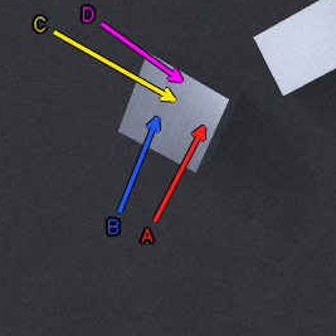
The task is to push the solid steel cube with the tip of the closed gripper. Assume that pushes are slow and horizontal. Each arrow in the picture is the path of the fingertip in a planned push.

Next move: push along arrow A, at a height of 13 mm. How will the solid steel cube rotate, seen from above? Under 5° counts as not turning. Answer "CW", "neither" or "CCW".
CCW
